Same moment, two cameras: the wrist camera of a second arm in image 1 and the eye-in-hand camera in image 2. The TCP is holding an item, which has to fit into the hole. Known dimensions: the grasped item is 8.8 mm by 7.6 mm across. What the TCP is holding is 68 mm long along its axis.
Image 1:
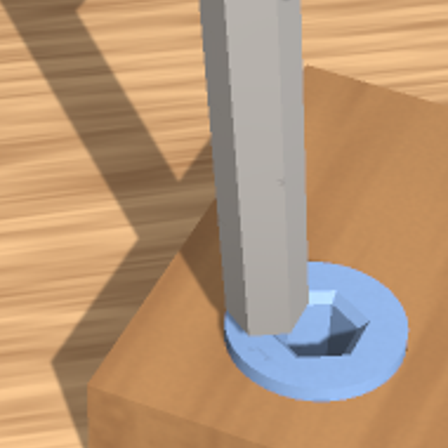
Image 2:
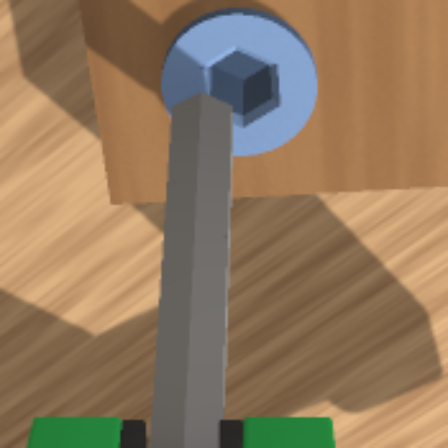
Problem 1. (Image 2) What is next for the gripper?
Tilt the item's back end 11 degrees to the near side, pivoting on its tip. Twist it 4 degrees counterclockwise, as seen from its back end. Move the item 4.4 mm right and 3.2 mm to the near side. Then guide it straight in.
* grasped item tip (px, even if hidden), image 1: (267, 309)
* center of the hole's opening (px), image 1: (316, 323)
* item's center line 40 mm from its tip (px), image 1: (251, 24)
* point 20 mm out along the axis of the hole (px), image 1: (330, 173)
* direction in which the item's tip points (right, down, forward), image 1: [0.04, 0.47, 0.88]
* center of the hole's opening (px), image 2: (239, 87)
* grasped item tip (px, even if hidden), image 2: (203, 116)
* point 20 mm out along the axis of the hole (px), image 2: (235, 171)
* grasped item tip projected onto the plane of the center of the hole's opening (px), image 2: (203, 107)
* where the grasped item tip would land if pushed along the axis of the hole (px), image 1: (266, 324)
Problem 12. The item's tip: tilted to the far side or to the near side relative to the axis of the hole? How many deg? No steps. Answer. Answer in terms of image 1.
far side, 10 degrees
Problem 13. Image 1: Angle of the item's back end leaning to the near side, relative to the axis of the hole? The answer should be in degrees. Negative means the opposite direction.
10
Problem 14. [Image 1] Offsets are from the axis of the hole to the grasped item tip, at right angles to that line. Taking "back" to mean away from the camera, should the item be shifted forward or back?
back
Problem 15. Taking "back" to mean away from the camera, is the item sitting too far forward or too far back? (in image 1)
too far forward
